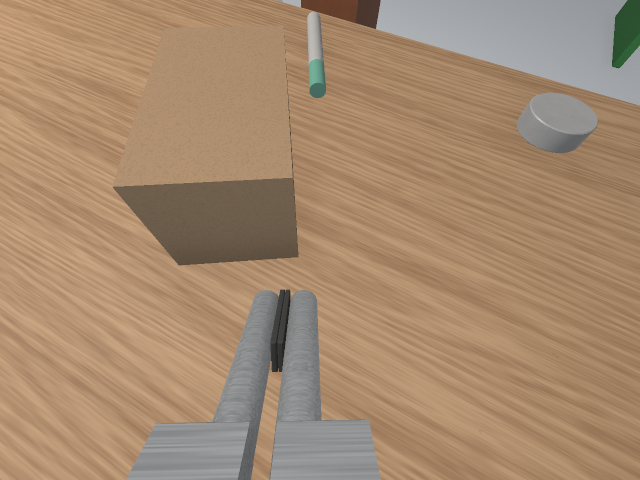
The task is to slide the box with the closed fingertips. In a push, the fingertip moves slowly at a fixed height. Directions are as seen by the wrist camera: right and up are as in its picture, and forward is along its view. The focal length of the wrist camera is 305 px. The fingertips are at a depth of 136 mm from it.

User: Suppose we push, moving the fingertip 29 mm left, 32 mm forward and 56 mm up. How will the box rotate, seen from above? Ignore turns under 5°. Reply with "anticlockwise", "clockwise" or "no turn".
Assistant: no turn
